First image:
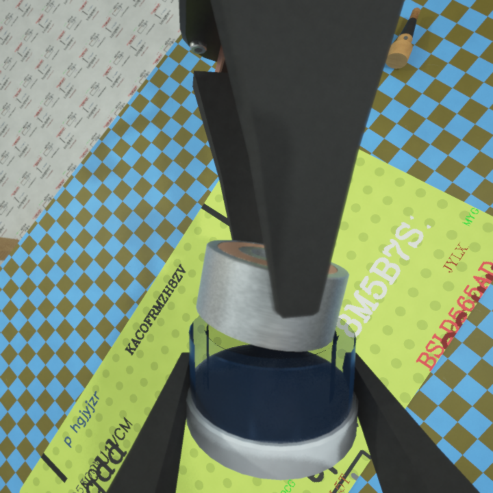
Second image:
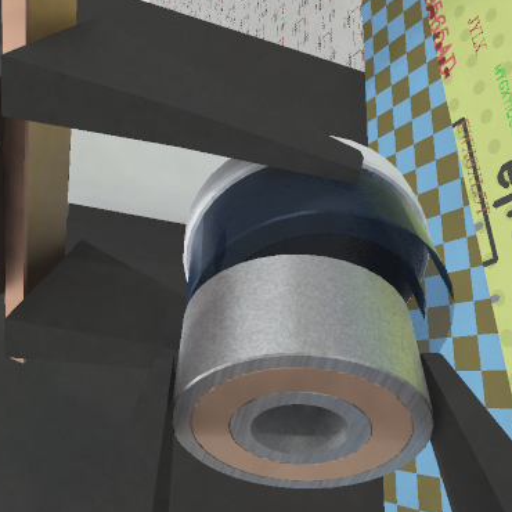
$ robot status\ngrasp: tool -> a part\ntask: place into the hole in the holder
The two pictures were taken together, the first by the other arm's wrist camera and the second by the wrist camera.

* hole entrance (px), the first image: (270, 325)
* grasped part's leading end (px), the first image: (263, 314)
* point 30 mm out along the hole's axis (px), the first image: (271, 230)
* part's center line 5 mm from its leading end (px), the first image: (267, 298)
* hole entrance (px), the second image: (318, 323)
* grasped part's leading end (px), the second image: (295, 331)
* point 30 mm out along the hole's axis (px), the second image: (349, 473)
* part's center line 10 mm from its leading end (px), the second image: (297, 383)
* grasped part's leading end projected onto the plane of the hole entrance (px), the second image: (291, 309)
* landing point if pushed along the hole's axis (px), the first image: (263, 333)

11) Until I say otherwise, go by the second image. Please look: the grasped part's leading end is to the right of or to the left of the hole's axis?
left

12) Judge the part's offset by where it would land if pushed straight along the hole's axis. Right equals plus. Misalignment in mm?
-5 mm

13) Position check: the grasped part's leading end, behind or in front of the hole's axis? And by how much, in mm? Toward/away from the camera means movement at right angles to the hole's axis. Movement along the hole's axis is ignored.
in front, 4 mm

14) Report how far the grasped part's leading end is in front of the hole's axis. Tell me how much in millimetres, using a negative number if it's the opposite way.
4

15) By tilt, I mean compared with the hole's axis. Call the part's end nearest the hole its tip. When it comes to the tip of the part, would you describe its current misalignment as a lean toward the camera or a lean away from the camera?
Toward

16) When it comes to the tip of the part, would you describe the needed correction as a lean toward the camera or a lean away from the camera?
Away

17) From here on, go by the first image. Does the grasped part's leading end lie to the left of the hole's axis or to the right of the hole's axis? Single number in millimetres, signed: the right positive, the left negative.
-2

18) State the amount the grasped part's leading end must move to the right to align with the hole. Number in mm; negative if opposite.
2

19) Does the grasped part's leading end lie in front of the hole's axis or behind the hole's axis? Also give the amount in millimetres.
in front, 6 mm

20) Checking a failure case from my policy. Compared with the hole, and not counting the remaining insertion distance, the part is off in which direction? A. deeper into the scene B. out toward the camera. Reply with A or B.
B
